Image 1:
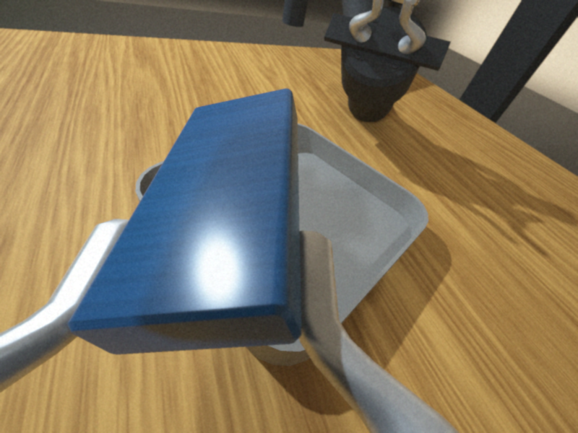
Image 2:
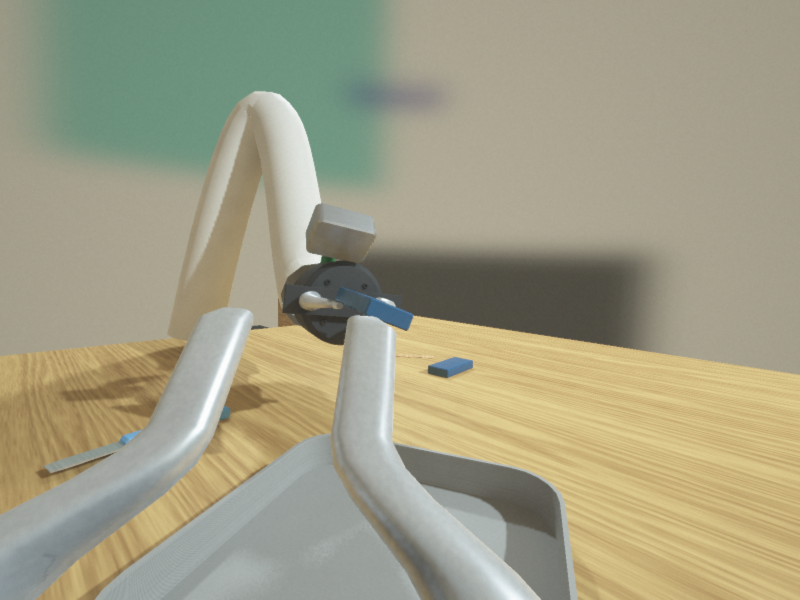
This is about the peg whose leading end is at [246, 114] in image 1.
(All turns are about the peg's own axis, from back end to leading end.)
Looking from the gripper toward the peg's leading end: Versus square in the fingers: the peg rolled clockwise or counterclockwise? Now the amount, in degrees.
counterclockwise, 16°

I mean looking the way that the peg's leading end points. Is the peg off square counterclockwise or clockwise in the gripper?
counterclockwise

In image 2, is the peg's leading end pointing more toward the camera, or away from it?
toward
